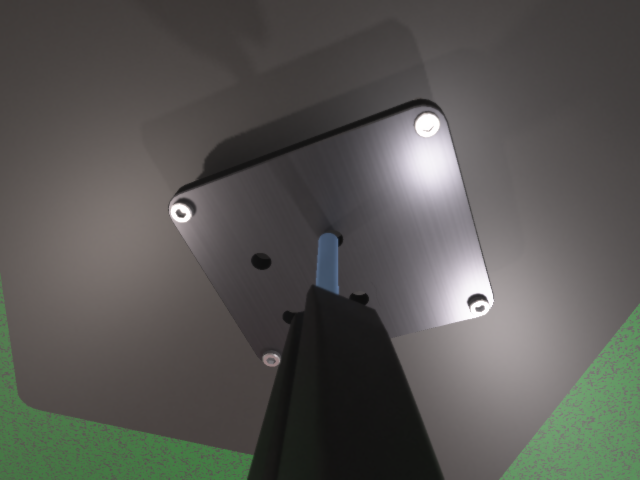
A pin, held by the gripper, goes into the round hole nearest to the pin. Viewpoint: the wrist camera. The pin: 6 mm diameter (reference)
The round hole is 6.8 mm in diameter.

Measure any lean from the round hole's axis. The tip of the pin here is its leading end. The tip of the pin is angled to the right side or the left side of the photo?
It is angled to the left side.
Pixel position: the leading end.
(328, 241)
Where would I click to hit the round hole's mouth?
(332, 239)
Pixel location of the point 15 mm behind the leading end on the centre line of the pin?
(327, 268)
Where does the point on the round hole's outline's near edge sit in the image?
(333, 230)
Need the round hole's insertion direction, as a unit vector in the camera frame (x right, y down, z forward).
[0.06, -0.52, 0.85]
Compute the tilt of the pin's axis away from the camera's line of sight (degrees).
31
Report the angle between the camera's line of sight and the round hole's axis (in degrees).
31
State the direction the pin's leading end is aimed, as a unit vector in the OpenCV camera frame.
[0.03, -0.52, 0.86]
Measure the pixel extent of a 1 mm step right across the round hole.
3.2
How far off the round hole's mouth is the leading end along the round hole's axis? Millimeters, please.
2.1 mm
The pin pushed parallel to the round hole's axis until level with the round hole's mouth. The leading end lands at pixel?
(328, 237)
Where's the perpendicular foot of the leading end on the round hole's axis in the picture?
(332, 242)
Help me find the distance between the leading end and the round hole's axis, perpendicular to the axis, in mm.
1.3
